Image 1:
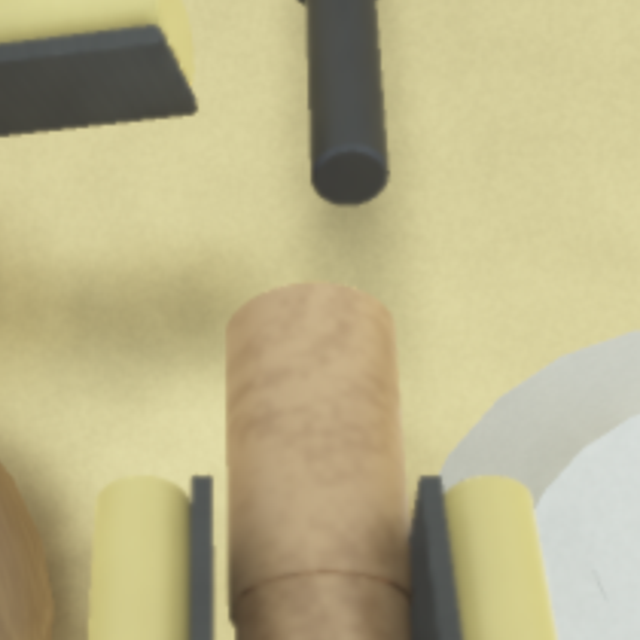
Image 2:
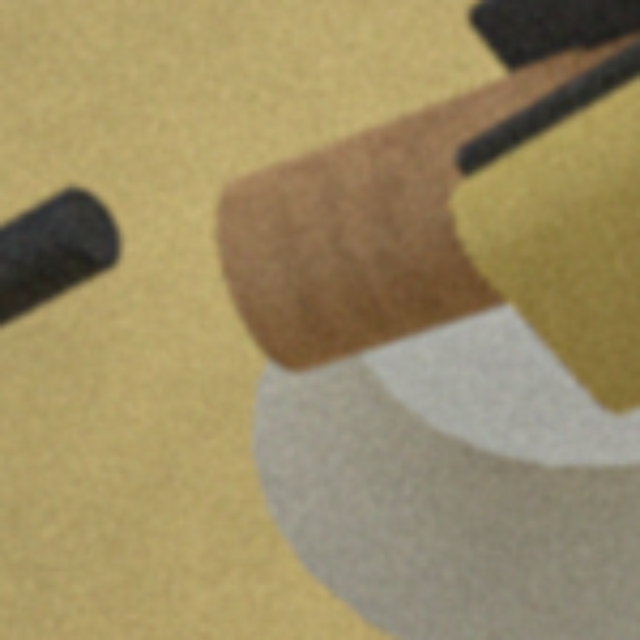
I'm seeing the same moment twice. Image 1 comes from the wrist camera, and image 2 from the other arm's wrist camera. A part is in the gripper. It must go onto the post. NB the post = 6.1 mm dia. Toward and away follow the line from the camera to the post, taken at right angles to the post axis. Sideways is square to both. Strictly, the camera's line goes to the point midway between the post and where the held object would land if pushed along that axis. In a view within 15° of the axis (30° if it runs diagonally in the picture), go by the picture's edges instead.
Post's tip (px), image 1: [350, 179]
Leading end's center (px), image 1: [309, 332]
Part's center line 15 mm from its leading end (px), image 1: [316, 500]
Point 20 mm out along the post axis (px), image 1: [360, 370]
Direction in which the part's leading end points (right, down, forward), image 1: [0.00, -0.89, 0.45]
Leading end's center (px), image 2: [265, 277]
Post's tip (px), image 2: [94, 225]
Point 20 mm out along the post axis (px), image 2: [339, 89]
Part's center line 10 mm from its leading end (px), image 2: [404, 228]
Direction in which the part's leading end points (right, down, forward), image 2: [-0.90, 0.28, 0.33]
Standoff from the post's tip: 8.9 mm
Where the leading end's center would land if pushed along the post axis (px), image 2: [161, 330]
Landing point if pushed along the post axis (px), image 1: [307, 253]
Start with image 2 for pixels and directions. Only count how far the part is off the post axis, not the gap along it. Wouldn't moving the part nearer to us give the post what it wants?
Yes
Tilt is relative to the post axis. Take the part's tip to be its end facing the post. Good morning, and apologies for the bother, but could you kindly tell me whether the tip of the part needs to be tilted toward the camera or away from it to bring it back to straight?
Away
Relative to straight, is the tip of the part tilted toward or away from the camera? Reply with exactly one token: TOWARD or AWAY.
TOWARD
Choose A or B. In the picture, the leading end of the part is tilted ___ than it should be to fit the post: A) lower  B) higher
B
